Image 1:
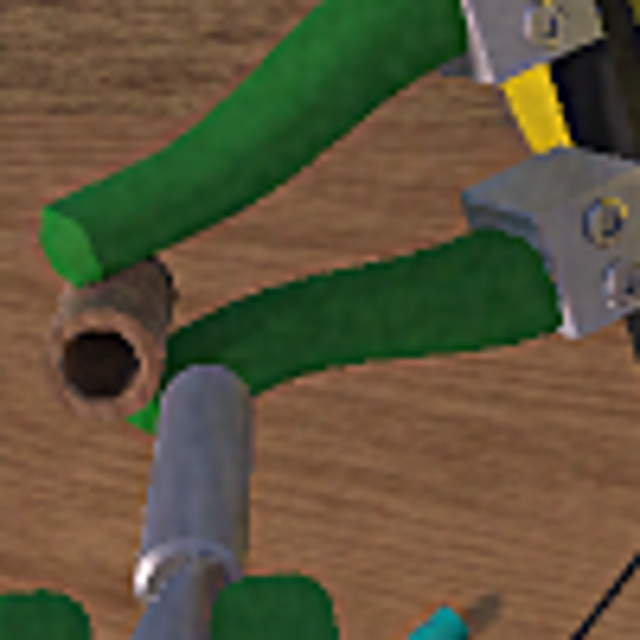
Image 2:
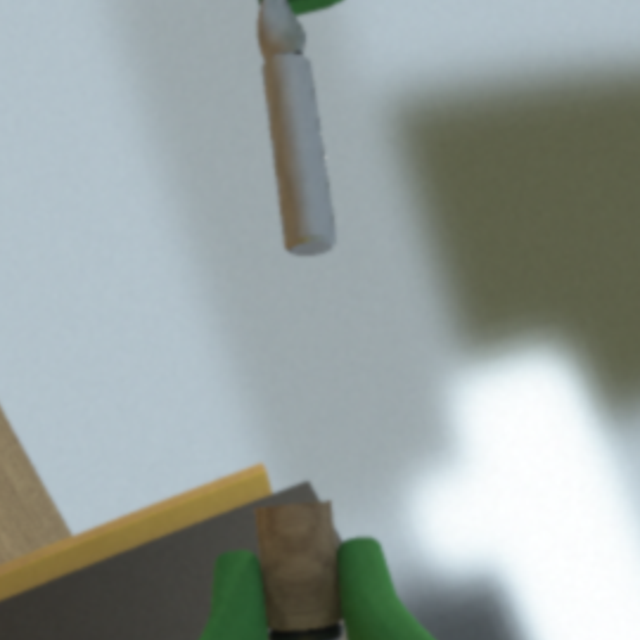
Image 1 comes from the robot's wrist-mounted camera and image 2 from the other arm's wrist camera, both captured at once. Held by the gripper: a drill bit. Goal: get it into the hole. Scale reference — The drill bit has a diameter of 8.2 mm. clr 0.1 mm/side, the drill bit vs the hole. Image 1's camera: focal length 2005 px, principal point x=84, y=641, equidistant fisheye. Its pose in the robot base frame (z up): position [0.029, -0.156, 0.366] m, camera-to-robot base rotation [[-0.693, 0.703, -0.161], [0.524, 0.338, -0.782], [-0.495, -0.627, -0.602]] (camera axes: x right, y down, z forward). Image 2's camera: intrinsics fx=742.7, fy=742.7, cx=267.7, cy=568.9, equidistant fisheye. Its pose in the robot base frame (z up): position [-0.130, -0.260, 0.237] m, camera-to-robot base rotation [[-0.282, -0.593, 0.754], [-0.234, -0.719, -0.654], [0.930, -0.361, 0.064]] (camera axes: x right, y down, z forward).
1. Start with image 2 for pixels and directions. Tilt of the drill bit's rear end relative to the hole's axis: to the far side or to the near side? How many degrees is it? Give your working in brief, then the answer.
Leading end at x=311, y=249
30 mm back along its center line: x=289, y=87
If it were straight, that would be at x=289, y=88
The difference has a component of 1.2 px to the near side
At about 3.05 px/mm, that's 1.2 / 3.05 = 0.4 mm
Its rear end leans asin(0.4 / 30) = 1° that way, so its leading end points to the far side
So: 1 deg to the near side
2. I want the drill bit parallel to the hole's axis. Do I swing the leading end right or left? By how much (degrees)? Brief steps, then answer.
Leading end at x=311, y=249
30 mm back along its center line: x=289, y=87
If it were straight, that would be at x=289, y=88
The difference has a component of 0.5 px left
At about 6.09 px/mm, that's 0.5 / 6.09 = 0.1 mm
Its rear end leans asin(0.1 / 30) = 0° that way
So: 0 deg
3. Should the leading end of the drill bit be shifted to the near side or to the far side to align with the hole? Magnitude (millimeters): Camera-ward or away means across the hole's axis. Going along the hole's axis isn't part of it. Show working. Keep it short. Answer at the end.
Image 2: leading end at x=311, y=249, hole at x=293, y=504
Image 1: leading end at x=207, y=404, hole at x=101, y=366
Let g be the gap along the axis, d the offset away from image 2's camera, and s the offset to the right in image 2
s ≈ 7.5 mm
In image 2 it looks 39.1 mm out along the axis: 1.0 g - 0.01 d = 39.1
In image 1 it looks 9.9 mm across the axis (right is positive): -0.84 d - 0.55 s = 9.9
Solving: g = 38.9 mm, d = -16.7 mm
So: 16.7 mm to the far side
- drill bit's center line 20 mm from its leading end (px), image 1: x=198, y=502
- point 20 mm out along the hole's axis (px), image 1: x=82, y=441
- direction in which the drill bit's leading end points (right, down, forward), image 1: [0.09, -0.50, 0.86]
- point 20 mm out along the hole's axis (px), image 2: x=281, y=389
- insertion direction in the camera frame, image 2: [0.10, 0.99, 0.08]
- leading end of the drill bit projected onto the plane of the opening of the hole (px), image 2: x=339, y=498
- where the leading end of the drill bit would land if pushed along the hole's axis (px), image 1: x=225, y=261
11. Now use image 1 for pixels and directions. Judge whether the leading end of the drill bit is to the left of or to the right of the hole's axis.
right
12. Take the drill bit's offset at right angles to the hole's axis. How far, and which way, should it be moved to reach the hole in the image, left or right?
10.9 mm left
